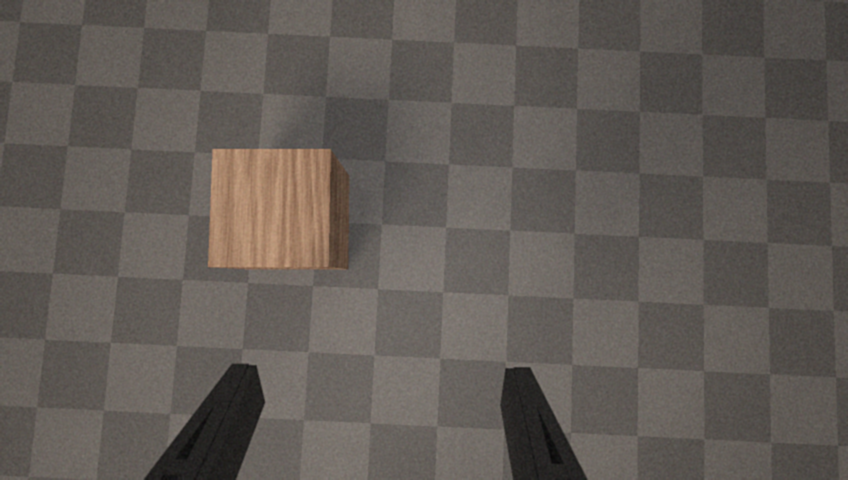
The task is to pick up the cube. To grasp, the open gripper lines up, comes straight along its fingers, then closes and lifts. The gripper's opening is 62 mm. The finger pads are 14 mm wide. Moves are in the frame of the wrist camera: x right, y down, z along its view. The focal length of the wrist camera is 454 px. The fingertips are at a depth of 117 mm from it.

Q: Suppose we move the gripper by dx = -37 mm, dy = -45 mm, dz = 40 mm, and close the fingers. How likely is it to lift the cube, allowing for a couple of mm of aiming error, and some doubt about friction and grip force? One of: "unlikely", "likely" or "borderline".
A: likely

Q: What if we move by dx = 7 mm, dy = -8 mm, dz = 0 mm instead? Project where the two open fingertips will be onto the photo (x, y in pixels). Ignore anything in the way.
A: [288, 353] and [529, 356]

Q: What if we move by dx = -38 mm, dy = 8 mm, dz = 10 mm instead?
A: [137, 399] and [358, 402]

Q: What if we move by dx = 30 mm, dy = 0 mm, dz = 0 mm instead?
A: [377, 383] and [617, 386]

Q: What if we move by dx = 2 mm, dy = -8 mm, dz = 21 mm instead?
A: [292, 334] and [495, 337]

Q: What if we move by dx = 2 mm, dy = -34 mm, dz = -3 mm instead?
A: [263, 253] and [510, 256]

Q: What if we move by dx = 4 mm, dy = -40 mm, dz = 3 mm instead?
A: [282, 229] and [516, 232]
